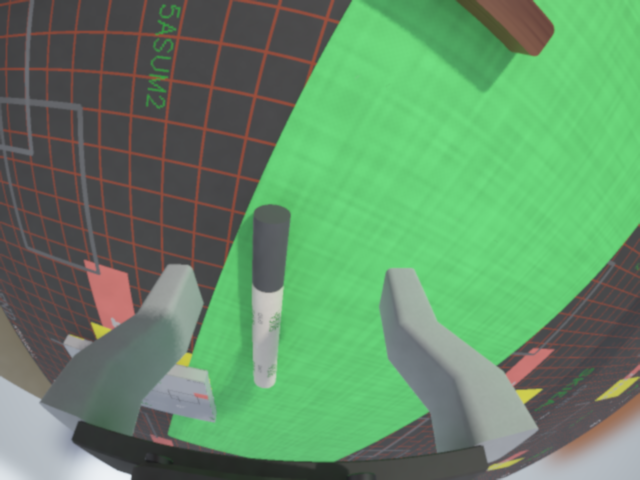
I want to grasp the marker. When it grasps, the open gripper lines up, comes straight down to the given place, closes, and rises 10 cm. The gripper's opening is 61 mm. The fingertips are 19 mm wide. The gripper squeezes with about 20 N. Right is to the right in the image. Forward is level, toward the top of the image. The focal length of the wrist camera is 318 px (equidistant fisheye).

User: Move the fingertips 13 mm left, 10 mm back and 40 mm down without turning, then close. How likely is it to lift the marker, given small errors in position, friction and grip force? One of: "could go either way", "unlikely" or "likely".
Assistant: could go either way

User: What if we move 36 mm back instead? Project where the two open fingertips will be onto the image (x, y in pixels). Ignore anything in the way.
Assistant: (220, 348) and (369, 352)

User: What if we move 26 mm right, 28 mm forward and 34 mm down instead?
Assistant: (280, 164) and (443, 169)

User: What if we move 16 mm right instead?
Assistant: (243, 288) and (428, 289)

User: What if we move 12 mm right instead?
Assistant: (232, 288) and (417, 289)
